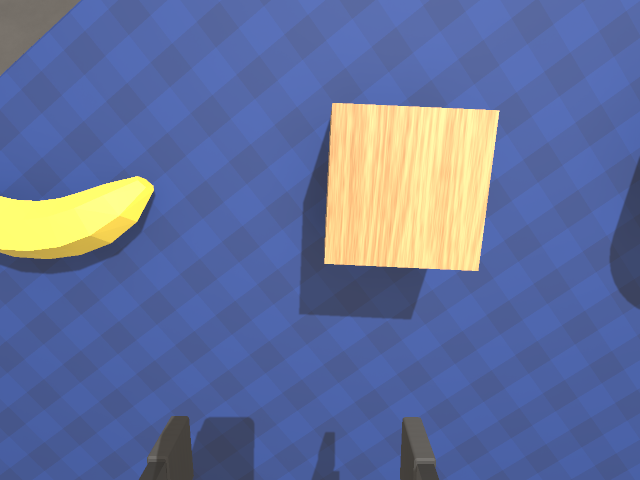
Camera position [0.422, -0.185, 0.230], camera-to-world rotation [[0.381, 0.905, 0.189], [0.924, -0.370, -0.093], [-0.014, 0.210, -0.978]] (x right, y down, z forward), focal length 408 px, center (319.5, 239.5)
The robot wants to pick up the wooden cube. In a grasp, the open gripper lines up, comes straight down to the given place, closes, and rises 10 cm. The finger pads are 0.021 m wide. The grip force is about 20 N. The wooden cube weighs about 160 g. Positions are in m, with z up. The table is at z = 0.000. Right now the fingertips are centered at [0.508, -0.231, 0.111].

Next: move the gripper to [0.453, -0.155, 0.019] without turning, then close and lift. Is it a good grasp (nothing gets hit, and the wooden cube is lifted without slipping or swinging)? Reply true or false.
false

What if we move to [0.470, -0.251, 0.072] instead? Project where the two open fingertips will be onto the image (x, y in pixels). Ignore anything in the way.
[139, 322] and [307, 323]

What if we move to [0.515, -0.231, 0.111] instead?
[200, 462] and [407, 464]

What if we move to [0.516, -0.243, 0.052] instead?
[215, 382] and [360, 383]

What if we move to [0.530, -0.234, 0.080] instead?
[231, 439] and [399, 440]

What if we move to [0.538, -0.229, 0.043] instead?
[263, 398] and [401, 399]
